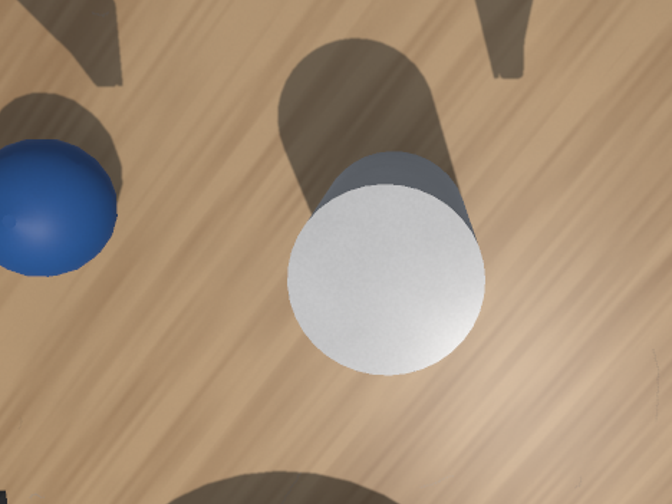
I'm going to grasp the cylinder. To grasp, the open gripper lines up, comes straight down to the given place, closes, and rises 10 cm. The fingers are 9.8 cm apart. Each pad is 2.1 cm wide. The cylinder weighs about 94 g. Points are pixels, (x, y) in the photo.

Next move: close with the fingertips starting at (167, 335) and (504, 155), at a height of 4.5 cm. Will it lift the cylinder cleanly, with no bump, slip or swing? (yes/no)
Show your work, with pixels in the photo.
Way in: clear.
The fingers overlap it by 2.0 cm from their tips.
Width at the pads: 4.4 cm
Once gripped, the pads press on it head-on.
Weight: about 94 g
Center of mass: (390, 248), 1.0 cm horizontally from the middle of where it's gripped
The pads can hold that.
Answer: yes
